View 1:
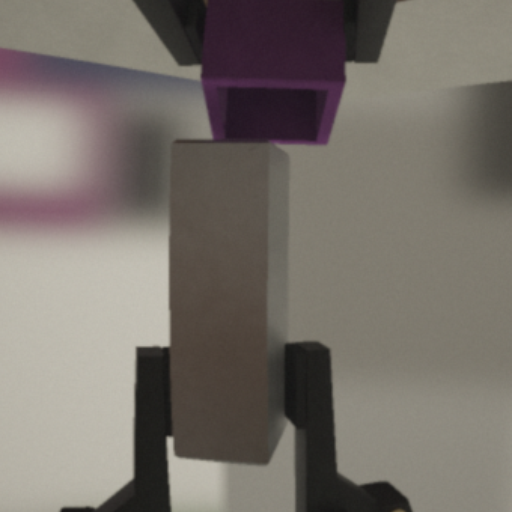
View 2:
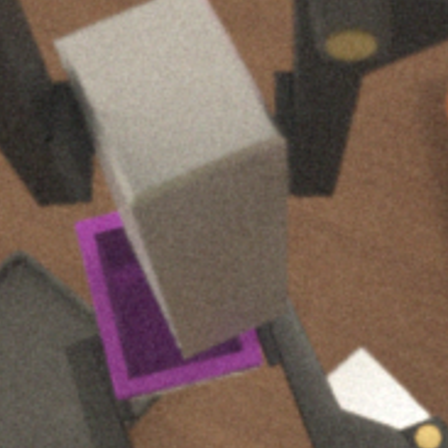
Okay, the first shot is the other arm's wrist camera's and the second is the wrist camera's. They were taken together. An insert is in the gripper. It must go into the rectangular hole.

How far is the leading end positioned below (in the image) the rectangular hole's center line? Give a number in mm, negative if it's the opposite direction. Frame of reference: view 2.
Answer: -2
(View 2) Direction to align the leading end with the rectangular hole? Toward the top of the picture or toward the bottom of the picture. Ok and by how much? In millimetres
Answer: down, 2 mm
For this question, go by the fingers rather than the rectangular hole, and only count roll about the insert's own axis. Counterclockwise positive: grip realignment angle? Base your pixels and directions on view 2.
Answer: -24°
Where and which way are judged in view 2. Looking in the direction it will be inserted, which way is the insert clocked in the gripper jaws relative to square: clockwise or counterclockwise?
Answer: Counterclockwise
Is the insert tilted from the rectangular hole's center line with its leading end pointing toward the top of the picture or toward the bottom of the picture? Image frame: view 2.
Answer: down
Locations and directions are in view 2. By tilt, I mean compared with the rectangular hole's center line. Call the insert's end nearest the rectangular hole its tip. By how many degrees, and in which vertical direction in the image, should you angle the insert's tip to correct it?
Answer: 13° up
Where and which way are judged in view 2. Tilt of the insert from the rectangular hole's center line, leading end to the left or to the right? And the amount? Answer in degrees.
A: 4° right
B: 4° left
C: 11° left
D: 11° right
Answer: A
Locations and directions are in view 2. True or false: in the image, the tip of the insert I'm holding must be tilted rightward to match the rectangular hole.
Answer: False
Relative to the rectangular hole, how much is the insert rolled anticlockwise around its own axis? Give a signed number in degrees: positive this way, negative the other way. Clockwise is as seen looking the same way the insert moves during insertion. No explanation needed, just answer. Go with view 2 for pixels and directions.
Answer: +11
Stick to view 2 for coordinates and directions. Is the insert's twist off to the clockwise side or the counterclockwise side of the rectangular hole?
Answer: counterclockwise
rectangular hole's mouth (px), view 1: [271, 116]
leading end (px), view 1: [235, 146]
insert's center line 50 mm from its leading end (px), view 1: [234, 389]
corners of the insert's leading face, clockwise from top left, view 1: [177, 139], [265, 138], [285, 152], [210, 152]
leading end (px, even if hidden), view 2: [206, 274]
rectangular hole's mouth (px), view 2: [167, 291]
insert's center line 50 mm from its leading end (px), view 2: [175, 133]
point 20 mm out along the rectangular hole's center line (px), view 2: [161, 277]
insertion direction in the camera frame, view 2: [-0.03, 0.01, 1.00]
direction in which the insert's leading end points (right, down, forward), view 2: [0.04, 0.24, 0.97]
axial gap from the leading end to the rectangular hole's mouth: 7 mm
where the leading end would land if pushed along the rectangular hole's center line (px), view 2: [206, 279]
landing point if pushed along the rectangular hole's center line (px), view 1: [236, 116]
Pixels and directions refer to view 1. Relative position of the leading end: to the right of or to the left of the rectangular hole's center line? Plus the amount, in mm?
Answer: left, 7 mm
